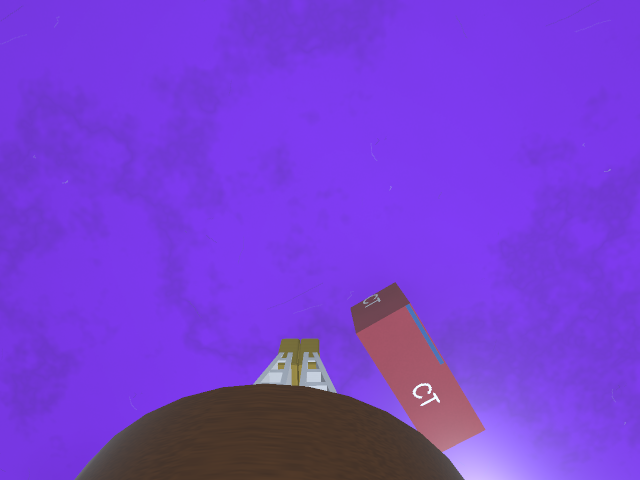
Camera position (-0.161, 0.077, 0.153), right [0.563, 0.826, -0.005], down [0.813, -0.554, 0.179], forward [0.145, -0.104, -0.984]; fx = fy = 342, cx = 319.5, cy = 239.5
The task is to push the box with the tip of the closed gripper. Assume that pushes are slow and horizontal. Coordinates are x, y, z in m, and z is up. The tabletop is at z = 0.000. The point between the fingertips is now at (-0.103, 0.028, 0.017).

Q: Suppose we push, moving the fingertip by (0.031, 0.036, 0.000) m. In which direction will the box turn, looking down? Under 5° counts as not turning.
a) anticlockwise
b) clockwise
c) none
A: b

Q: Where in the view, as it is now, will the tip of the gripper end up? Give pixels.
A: (410, 366)

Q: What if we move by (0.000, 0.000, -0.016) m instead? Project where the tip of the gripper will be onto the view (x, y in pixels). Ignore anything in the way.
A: (302, 337)
